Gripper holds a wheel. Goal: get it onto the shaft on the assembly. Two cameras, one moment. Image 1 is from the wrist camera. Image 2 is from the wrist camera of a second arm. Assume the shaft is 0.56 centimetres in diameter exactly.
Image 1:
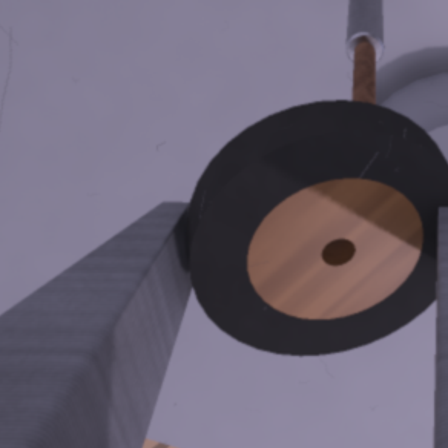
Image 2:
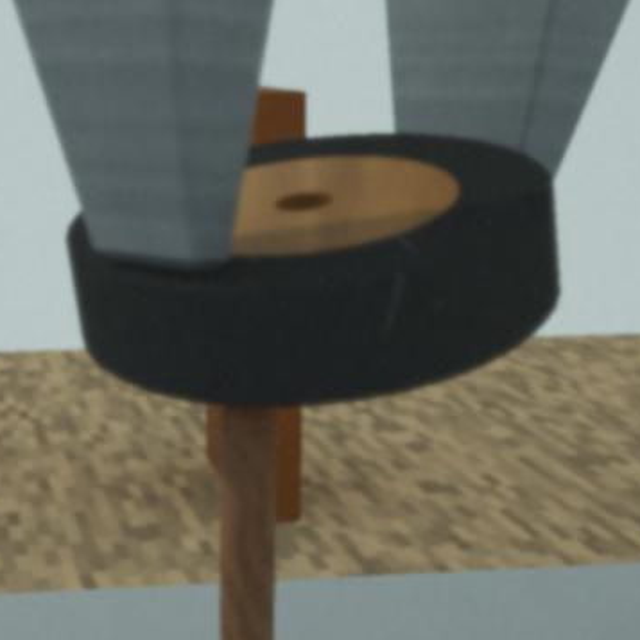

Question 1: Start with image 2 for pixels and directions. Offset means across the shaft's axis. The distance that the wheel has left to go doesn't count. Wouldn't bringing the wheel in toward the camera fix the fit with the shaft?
Yes
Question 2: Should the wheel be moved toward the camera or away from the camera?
toward the camera
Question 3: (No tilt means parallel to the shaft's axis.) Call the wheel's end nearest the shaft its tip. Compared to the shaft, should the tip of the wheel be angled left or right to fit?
Left.
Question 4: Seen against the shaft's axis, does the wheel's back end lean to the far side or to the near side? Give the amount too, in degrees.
Near side, 12°
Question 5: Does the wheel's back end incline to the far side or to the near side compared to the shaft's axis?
Near side
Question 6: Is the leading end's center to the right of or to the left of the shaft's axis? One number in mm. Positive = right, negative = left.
+6.6
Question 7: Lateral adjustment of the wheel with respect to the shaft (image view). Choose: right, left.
Left
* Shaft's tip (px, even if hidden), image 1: [361, 194]
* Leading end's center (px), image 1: [326, 213]
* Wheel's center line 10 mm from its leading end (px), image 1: [337, 247]
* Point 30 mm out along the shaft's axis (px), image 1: [359, 308]
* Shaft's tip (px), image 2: [248, 406]
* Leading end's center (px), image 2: [316, 307]
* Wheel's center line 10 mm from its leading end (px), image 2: [305, 214]
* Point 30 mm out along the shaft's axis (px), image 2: [251, 107]
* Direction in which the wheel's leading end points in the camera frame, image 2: [0.15, 0.94, 0.30]
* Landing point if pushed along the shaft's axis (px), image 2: [314, 402]
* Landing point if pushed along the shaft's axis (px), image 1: [329, 181]
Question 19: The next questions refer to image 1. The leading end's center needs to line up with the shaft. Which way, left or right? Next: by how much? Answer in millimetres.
Right, 6.4 mm
